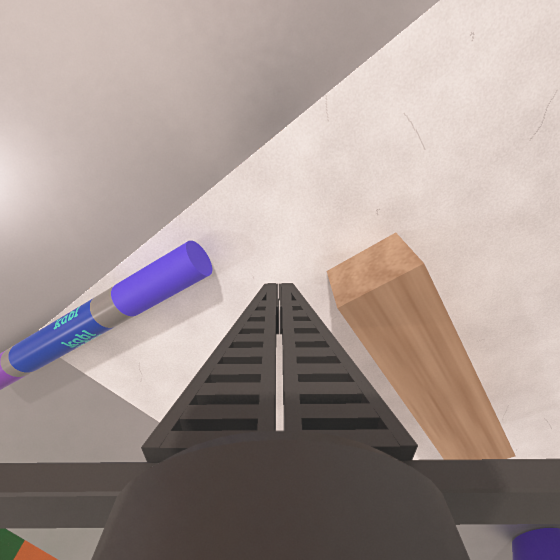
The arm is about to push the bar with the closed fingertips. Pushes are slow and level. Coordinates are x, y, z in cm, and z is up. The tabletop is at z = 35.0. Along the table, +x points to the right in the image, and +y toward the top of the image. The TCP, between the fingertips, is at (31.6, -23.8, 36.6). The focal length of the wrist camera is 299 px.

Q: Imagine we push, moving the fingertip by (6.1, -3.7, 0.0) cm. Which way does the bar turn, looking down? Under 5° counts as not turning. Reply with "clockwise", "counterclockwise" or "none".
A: clockwise

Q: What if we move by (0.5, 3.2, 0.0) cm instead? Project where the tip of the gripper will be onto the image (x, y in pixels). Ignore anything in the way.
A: (293, 222)

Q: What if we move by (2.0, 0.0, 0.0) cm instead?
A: (328, 296)
